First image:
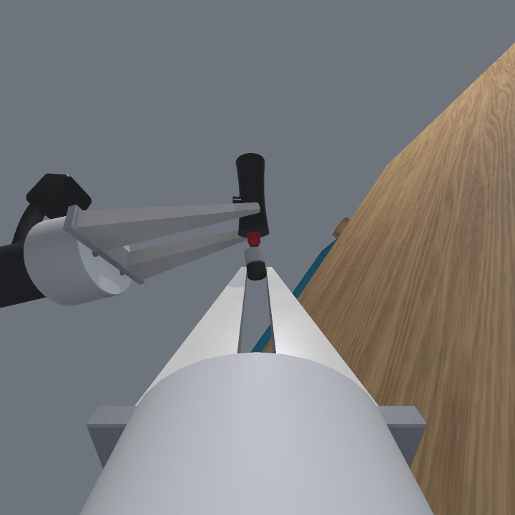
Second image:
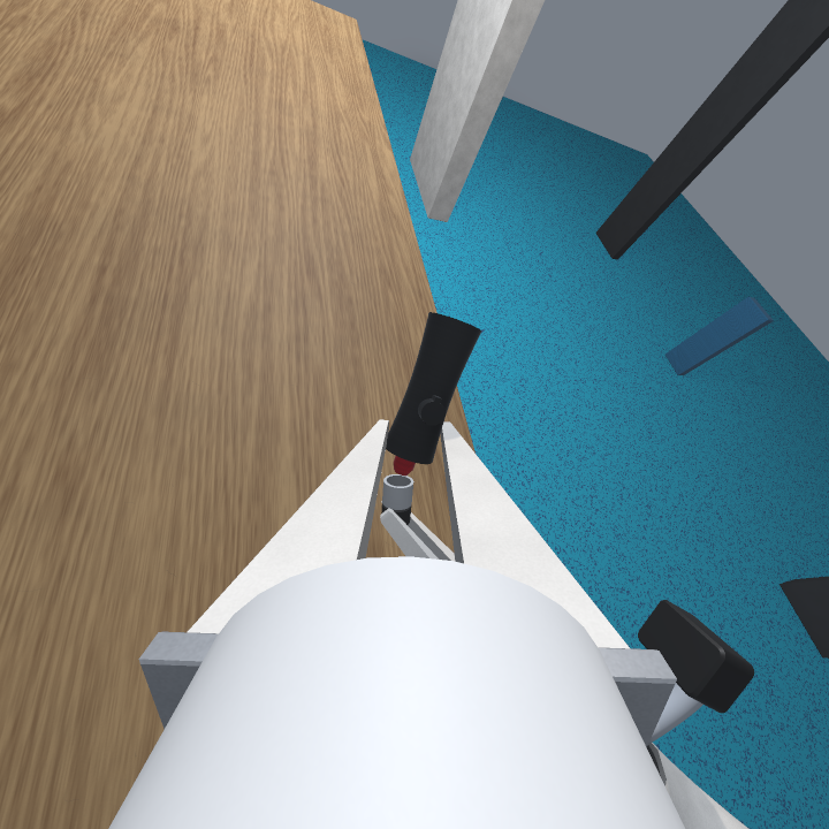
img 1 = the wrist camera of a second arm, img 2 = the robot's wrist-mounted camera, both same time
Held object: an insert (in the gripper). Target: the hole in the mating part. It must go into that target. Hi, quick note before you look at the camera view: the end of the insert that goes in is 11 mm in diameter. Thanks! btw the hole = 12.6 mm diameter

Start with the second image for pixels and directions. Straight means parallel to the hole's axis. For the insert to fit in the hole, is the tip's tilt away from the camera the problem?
No
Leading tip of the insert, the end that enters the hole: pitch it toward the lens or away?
Away
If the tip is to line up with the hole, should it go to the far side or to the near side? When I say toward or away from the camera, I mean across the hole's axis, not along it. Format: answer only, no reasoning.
Near side
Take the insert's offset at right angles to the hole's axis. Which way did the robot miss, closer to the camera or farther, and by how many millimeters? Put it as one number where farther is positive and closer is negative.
+1.3 mm
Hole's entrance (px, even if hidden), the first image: [253, 251]
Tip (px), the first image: [254, 246]
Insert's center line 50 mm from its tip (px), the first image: [251, 192]
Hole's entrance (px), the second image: [398, 480]
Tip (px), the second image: [400, 472]
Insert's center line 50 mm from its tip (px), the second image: [433, 381]
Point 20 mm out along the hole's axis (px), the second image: [401, 444]
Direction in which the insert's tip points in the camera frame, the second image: [-0.33, 0.93, 0.16]
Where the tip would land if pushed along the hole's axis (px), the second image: [400, 479]
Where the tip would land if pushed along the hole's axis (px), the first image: [254, 250]
